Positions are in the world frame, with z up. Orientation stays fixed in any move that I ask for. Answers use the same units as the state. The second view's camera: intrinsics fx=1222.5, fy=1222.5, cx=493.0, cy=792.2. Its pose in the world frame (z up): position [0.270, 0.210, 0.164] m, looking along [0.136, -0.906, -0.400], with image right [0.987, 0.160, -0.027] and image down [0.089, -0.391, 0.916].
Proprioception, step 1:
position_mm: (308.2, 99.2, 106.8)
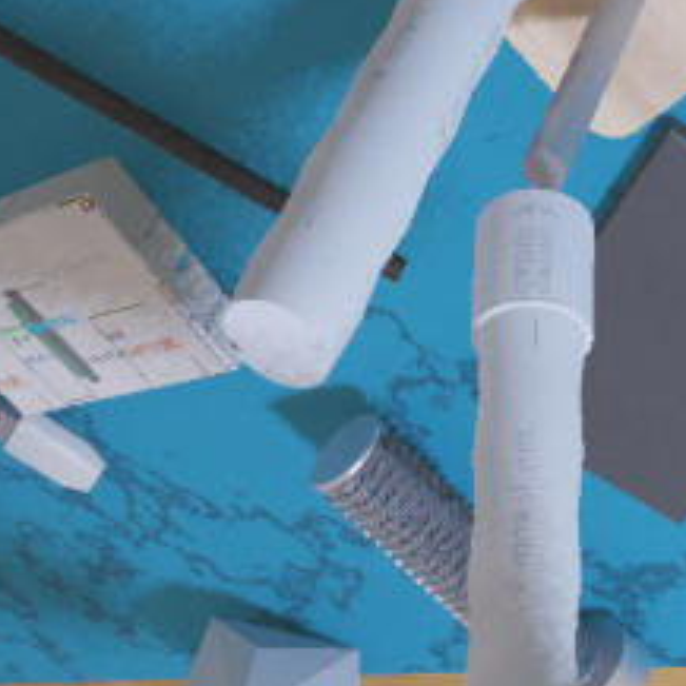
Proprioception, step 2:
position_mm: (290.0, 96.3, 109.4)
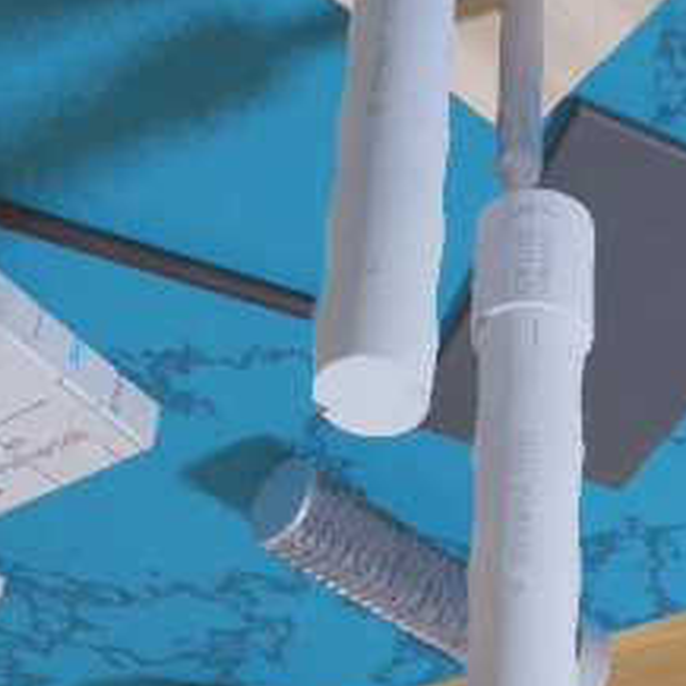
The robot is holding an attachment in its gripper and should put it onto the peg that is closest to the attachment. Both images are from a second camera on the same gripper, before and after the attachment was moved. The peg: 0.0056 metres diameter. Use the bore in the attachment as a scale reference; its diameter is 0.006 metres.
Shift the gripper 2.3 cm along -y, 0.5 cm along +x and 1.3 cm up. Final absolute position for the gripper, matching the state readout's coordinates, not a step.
(295.0, 73.3, 122.4)
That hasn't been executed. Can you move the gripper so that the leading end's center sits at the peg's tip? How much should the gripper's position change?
(-2.0, -1.0, -10.2)
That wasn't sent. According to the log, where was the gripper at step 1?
(308.2, 99.2, 106.8)
